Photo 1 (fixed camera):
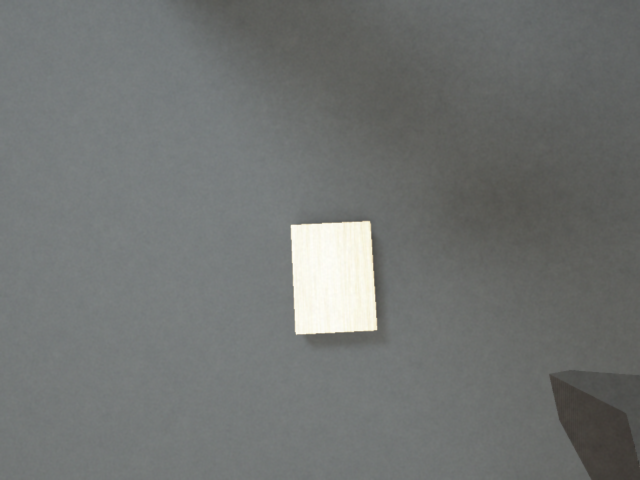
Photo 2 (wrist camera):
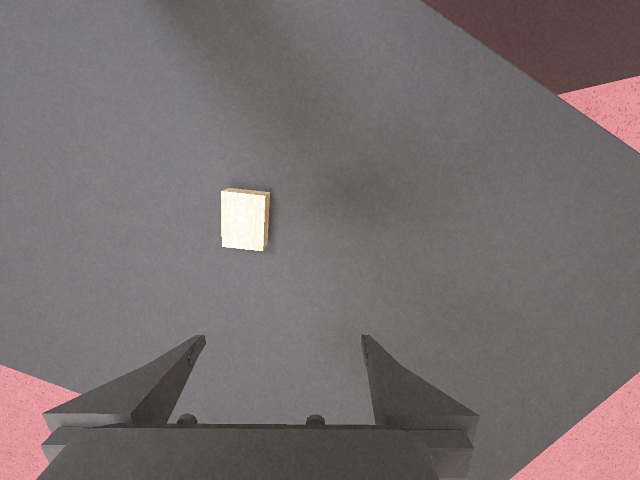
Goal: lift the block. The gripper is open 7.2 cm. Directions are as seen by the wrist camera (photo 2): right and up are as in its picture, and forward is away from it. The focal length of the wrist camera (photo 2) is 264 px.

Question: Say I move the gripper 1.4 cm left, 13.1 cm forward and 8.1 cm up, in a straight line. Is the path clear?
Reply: No

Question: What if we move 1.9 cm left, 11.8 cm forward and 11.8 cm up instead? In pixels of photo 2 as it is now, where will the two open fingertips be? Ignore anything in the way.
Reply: [240, 161] and [319, 160]

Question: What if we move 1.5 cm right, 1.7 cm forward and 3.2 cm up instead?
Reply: [246, 265] and [383, 264]

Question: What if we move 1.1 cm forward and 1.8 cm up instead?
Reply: [214, 294] and [357, 294]
